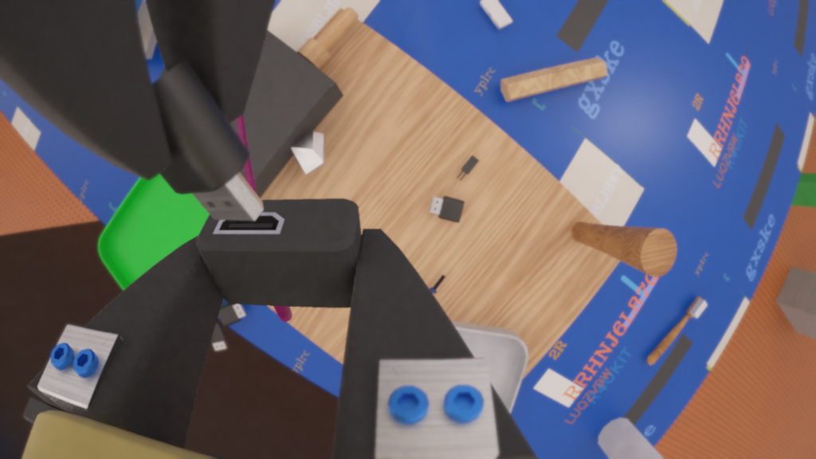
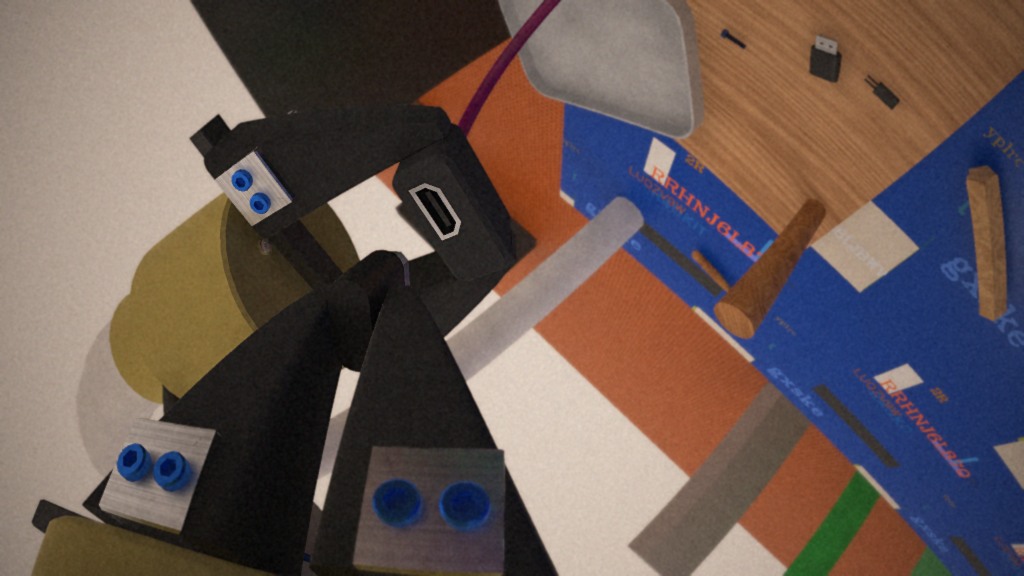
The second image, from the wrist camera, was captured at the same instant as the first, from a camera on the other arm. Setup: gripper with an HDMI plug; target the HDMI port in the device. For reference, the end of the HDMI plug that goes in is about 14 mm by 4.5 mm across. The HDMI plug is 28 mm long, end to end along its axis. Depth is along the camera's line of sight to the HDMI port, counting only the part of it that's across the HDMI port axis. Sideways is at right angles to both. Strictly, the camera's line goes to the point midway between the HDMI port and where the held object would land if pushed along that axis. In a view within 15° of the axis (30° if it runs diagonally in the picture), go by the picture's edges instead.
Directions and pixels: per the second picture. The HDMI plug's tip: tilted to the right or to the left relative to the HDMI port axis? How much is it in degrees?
right, 15°
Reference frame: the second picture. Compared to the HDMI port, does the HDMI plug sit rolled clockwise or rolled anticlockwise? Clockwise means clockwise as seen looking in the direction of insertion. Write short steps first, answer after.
Across its tip, its midline runs from [399, 251] to [403, 304]
Matched to the HDMI port, that would run from [388, 252] to [414, 303]
So it's rolled about 25° clockwise
Answer: clockwise
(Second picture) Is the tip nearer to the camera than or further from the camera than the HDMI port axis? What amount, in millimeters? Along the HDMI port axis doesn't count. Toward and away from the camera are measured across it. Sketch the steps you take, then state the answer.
The second picture: tip at [401, 278], HDMI port at [438, 210]
The first picture: tip at [240, 212], HDMI port at [249, 223]
Let g be the gap along the axis, d the offset away from the second picture's camera, and s the offset to the right in the second picture
s ≈ -4.8 mm
In the second picture it looks 17.9 mm out along the axis: 0.55 g + 0.83 d + 0.03 s = 17.9
In the first picture it looks 2.4 mm out along the axis: 0.79 g - 0.59 d + 0.18 s = 2.4
Solving: g = 13.6 mm, d = 12.7 mm
Answer: further, 12.7 mm
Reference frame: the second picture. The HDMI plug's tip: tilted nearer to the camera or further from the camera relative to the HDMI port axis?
further
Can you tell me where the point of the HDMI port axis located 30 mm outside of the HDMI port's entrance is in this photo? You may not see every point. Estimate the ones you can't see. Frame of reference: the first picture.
[212, 103]
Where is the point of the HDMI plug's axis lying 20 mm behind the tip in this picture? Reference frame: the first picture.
[173, 125]
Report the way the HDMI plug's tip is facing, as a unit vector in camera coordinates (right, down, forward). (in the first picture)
[0.37, 0.68, 0.64]
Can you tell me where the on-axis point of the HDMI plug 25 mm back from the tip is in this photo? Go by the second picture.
[356, 322]
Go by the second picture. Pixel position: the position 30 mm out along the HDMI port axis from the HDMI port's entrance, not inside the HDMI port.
[420, 291]
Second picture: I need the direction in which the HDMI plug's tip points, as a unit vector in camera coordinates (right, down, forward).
[0.16, -0.37, 0.92]
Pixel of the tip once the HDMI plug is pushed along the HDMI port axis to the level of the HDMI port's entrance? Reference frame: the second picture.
[410, 245]
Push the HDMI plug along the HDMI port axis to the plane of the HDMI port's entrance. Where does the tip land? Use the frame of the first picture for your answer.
[259, 262]
